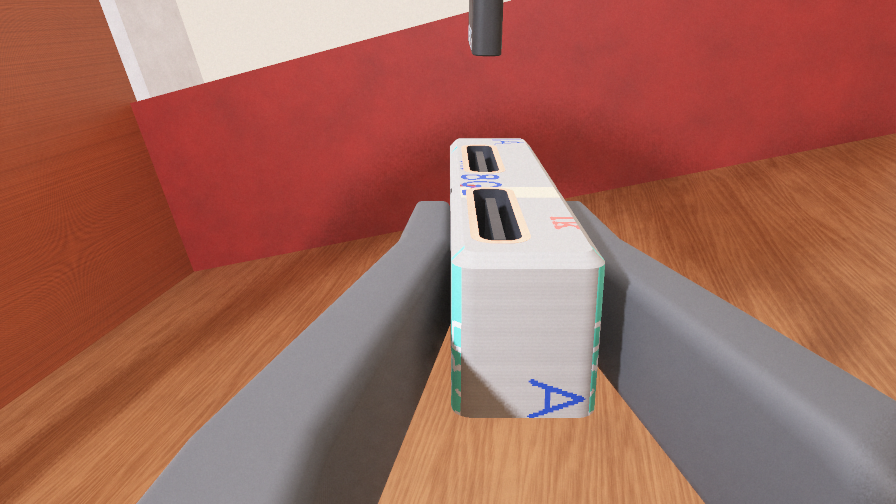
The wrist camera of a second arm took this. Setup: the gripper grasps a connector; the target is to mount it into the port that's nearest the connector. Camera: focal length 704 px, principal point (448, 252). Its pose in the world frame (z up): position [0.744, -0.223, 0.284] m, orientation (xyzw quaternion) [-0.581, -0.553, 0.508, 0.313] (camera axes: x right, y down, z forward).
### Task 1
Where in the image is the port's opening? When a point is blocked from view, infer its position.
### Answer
(481, 157)

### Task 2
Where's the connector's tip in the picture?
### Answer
(483, 47)

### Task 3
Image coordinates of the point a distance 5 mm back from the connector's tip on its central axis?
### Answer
(484, 21)

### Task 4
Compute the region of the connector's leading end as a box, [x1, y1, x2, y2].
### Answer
[468, 40, 501, 56]

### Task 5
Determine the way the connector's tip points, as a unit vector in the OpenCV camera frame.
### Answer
[-0.01, 0.93, 0.37]

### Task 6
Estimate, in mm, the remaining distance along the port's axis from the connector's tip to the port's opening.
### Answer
22.6 mm

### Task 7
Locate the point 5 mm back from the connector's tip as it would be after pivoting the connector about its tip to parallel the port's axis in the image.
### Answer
(483, 21)

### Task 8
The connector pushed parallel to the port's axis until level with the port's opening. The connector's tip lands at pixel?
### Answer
(481, 159)

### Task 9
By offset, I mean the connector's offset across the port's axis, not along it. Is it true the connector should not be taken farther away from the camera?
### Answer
No

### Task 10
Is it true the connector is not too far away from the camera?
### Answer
Yes

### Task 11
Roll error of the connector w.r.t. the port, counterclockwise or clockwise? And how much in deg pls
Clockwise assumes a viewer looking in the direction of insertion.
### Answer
0.0°

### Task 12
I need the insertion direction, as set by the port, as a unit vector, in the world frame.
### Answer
[0.02, -0.24, -0.97]

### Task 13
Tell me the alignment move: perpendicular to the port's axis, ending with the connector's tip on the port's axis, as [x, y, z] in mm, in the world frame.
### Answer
[-2.6, -0.3, 0.0]

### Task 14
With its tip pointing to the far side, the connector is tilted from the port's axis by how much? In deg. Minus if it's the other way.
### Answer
3.6

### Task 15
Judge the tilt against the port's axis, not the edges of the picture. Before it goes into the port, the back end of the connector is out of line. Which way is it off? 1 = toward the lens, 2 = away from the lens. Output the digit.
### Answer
1

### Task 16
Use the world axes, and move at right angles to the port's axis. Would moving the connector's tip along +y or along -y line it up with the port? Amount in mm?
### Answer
0.3 mm -y

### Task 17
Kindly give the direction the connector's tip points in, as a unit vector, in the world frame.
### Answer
[-0.05, -0.26, -0.96]
